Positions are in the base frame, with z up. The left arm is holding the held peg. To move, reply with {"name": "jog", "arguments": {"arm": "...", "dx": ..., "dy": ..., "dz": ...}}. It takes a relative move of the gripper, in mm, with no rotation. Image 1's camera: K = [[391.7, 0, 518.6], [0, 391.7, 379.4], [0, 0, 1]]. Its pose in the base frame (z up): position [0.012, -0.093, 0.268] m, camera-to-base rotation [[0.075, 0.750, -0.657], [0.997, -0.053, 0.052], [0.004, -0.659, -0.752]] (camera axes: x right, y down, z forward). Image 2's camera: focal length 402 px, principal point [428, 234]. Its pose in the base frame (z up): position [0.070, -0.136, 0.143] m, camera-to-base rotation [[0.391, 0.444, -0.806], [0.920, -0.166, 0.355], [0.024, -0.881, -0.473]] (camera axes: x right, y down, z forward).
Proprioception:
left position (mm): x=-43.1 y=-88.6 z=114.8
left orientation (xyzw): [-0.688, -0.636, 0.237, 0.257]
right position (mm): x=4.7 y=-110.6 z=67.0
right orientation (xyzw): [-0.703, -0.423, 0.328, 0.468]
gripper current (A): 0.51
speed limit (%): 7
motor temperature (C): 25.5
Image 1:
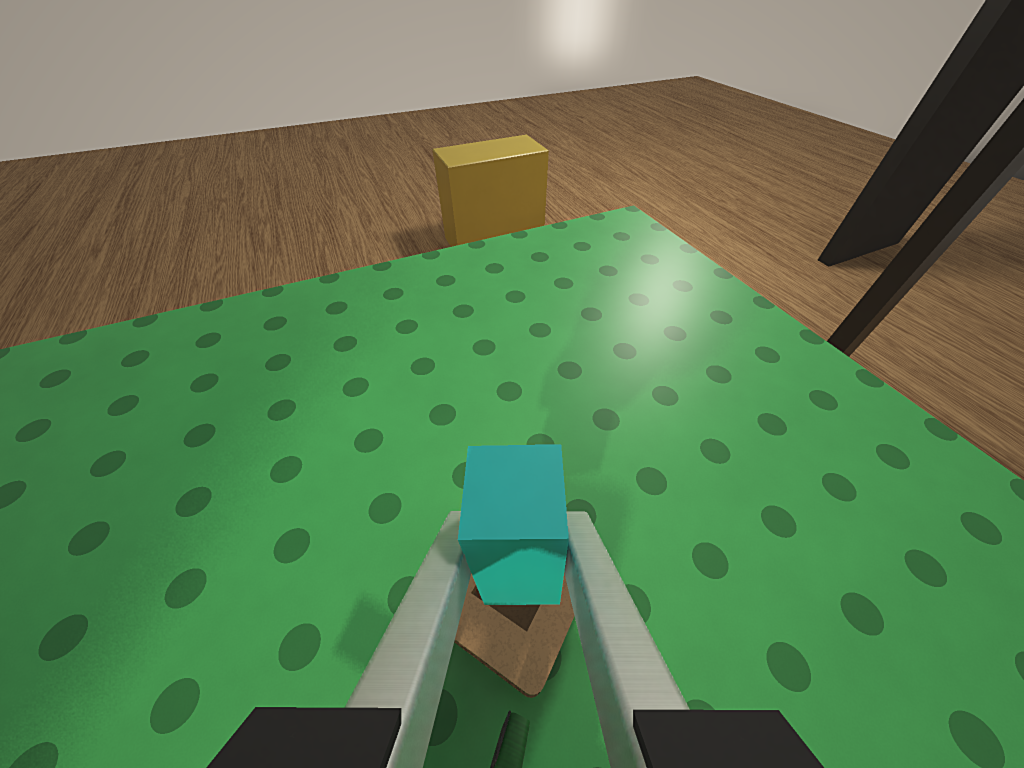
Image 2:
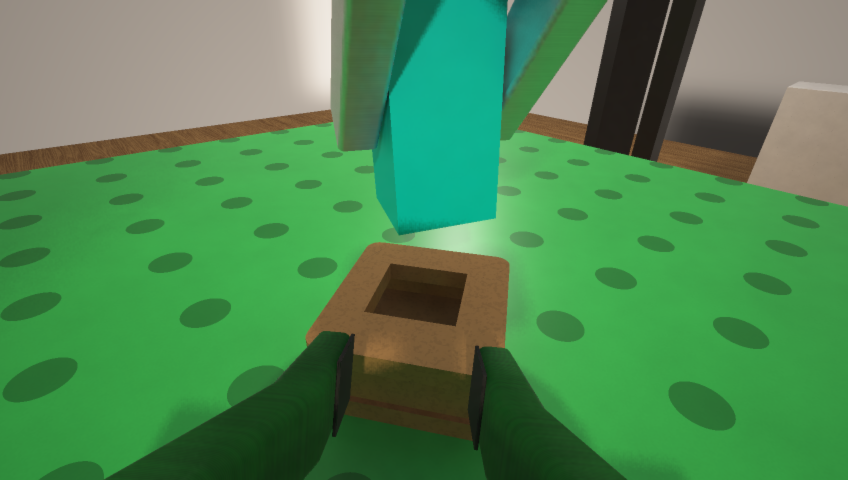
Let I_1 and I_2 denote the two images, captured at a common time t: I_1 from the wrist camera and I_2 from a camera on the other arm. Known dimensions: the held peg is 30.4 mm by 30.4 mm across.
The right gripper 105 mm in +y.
{"name": "jog", "arguments": {"arm": "right", "dx": 0.0, "dy": 105.0, "dz": 0.0}}
